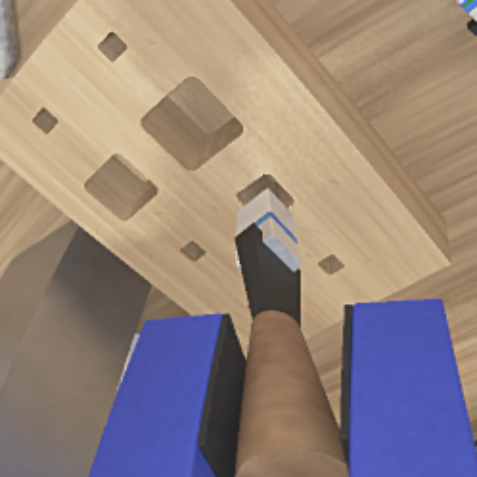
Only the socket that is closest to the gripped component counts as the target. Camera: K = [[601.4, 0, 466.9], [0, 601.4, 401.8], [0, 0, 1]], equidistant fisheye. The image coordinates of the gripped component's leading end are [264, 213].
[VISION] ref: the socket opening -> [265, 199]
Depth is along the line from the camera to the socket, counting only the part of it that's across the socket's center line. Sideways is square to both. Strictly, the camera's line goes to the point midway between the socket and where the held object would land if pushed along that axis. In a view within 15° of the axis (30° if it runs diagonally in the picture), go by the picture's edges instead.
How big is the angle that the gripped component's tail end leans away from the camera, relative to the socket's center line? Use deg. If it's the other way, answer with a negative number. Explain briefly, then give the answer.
If it were straight, the gripped component would be seen about 37° from end-on
It's seen about 26° from end-on
Its tail end leans 37 - 26 = 11° closer to the camera, so its leading end points farther from the camera
So: -11
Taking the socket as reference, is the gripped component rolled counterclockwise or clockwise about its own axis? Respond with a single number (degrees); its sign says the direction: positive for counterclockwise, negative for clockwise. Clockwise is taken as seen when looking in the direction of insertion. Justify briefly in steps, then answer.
Across its leading end, its midline runs from [248, 226] to [280, 201]
Matched to the socket, that would run from [248, 227] to [280, 200]
So it's rolled about 2° clockwise
So: -2
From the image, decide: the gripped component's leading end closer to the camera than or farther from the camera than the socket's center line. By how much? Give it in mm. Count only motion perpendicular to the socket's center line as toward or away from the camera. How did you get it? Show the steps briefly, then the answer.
Leading end at [264, 213], socket at [265, 199]
Gap along the axis ≈ 7.2 mm
Pushed straight in, it lands at [270, 192]
Its miss has a component of 8.0 px closer to the camera
Scale that way ≈ 4.28 px/mm
Offset = 8.0 / 4.28 = 1.9 mm
So: closer, 1.9 mm
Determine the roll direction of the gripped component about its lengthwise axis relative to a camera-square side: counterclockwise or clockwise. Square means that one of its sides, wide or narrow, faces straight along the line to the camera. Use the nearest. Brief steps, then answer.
Across its leading end, its midline runs from [248, 226] to [280, 201]
Square to the camera, that would run from [243, 216] to [285, 211]
So it's rolled about 35° counterclockwise
So: counterclockwise
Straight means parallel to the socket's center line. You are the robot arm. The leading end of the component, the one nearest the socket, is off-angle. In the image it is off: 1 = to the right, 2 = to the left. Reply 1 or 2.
2
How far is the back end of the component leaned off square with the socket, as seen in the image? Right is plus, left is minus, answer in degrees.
8°
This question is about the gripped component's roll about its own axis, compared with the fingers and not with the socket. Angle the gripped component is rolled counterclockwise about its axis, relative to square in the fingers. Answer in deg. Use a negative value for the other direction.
30
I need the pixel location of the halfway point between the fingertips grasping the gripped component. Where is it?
[301, 367]
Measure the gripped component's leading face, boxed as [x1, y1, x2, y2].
[234, 186, 293, 240]
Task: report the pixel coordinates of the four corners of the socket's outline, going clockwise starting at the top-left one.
[233, 196], [267, 172], [296, 202], [263, 224]
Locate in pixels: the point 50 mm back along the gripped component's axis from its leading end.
[287, 406]
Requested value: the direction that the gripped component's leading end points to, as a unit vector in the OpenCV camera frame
[-0.31, -0.69, 0.65]
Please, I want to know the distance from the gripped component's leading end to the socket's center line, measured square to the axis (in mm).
2.0 mm
